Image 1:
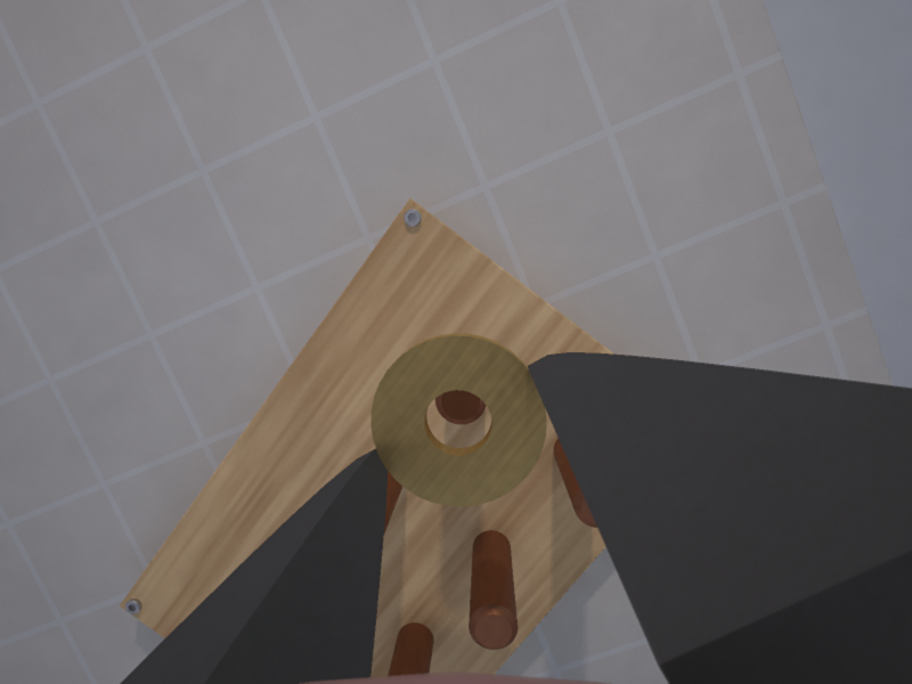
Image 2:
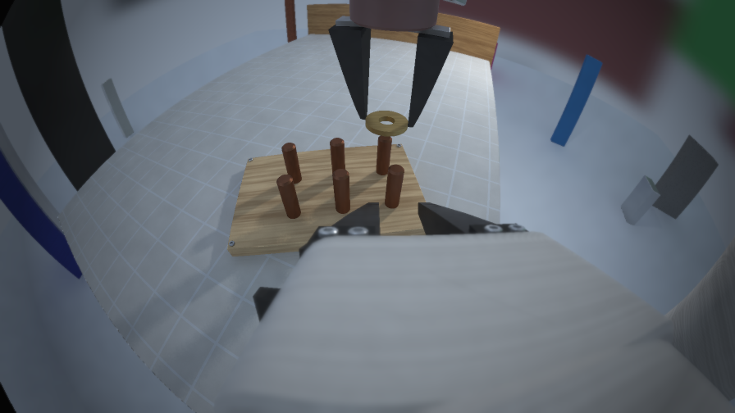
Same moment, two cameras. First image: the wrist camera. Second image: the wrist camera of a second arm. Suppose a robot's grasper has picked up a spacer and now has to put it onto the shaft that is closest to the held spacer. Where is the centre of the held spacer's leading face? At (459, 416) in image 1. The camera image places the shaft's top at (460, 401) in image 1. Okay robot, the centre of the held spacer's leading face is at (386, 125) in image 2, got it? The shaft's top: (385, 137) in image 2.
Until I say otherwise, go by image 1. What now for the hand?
It's lined up and straight, so slide it straight on.
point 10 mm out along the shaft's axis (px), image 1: (458, 410)
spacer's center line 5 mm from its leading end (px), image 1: (458, 422)
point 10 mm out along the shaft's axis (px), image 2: (385, 129)
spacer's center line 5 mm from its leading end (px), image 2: (386, 121)
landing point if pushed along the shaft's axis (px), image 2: (385, 137)
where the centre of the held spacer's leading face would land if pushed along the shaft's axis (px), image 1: (461, 402)
